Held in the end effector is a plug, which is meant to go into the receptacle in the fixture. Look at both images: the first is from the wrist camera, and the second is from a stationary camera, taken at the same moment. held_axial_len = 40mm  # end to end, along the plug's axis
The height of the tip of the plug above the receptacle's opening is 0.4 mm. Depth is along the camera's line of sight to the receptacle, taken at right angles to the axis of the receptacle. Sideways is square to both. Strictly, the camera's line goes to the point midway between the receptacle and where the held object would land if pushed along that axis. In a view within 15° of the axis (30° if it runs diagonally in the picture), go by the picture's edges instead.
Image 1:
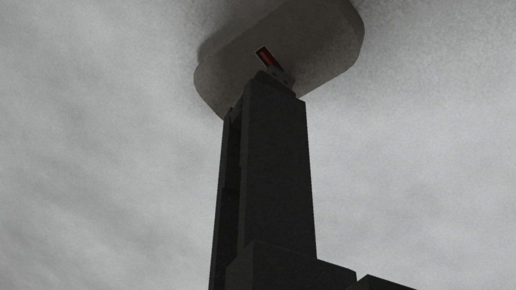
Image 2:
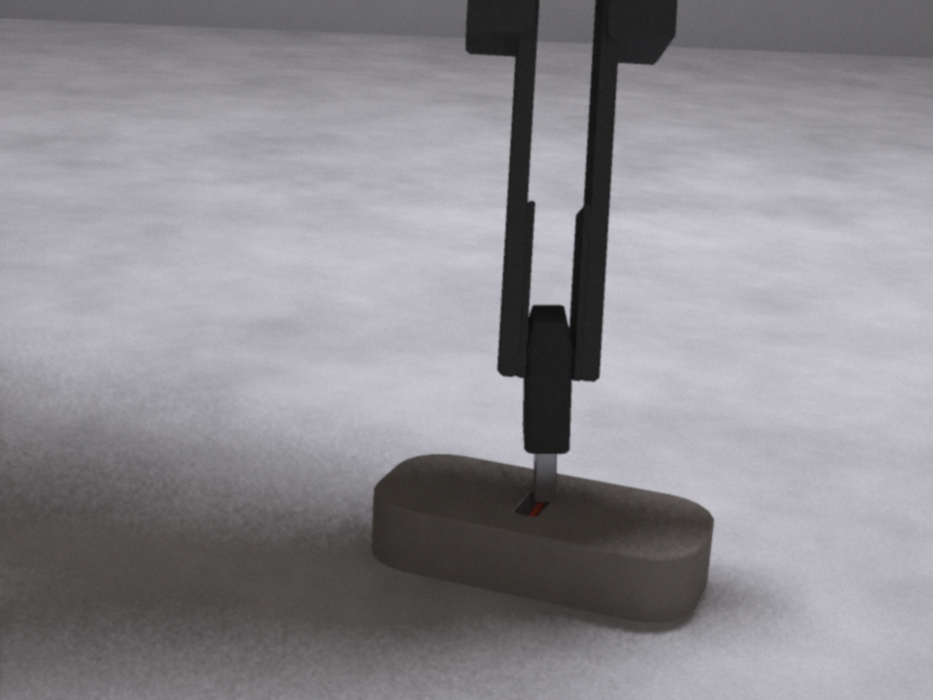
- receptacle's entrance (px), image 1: [269, 61]
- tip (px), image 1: [280, 76]
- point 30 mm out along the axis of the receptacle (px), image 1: [246, 101]
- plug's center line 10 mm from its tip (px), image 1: [274, 87]
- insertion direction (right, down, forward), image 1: [0.28, -0.58, 0.76]
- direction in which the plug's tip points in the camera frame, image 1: [0.28, -0.54, 0.79]
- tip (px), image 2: [544, 490]
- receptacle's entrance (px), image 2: [533, 504]
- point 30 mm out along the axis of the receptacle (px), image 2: [543, 370]
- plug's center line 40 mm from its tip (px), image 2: [549, 314]
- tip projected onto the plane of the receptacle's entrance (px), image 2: [544, 492]
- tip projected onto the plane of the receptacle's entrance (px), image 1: [280, 75]
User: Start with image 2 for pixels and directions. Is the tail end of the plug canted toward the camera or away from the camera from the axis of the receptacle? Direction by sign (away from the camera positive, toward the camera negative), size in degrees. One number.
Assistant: -1
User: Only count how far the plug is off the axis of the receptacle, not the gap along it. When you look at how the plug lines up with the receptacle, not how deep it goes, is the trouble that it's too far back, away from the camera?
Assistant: Yes
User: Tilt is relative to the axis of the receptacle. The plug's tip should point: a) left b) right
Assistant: a
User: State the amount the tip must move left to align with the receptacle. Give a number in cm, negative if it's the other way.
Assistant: +0.20
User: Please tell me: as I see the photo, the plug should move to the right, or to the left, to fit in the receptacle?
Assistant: To the left
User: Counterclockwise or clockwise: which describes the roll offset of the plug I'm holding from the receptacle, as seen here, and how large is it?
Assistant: Counterclockwise, 19°.
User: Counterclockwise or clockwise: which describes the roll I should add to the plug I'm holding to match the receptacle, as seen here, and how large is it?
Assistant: Clockwise, 19°.
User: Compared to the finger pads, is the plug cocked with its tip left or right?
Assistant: right
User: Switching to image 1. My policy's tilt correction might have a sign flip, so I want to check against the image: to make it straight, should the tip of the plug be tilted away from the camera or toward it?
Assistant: The tip should be tilted toward the camera.
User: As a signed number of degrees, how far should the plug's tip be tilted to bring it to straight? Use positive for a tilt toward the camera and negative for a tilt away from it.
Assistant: +3°
